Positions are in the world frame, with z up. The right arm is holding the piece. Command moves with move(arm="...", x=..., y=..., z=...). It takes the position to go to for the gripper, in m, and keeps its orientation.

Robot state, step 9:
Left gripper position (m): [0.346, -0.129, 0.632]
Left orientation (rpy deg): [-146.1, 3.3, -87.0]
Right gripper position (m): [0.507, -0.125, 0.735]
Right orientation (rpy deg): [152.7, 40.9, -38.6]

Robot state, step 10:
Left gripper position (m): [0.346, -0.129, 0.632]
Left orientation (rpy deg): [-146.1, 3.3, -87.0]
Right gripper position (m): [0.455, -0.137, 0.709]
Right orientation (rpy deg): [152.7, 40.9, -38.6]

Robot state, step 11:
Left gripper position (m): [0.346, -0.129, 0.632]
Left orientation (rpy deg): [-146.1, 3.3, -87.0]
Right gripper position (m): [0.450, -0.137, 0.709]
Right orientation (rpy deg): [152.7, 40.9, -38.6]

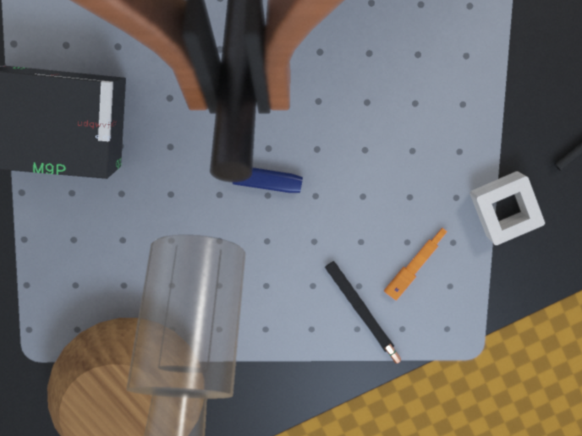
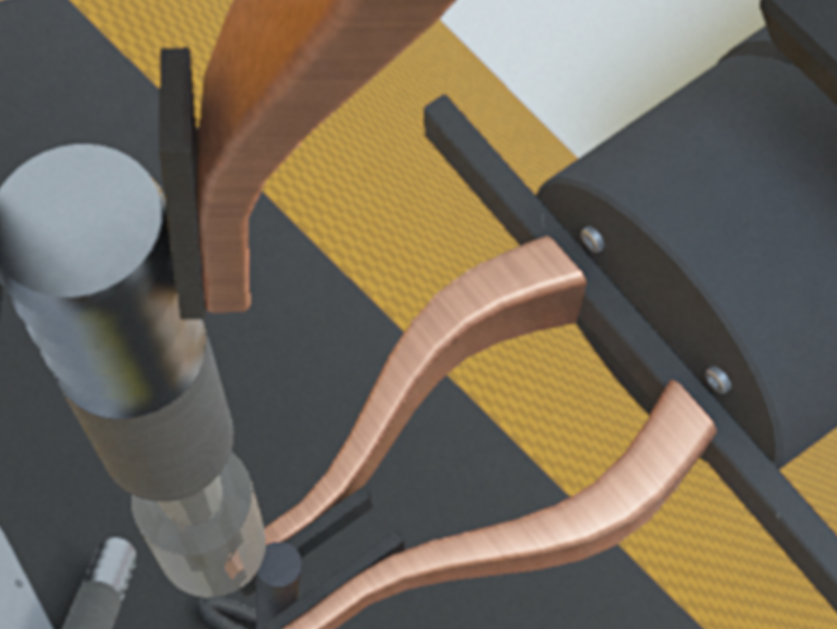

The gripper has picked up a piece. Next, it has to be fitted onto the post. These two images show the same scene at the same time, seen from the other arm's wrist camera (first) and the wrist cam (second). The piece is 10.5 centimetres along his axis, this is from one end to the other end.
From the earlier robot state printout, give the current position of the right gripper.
[0.450, -0.137, 0.709]
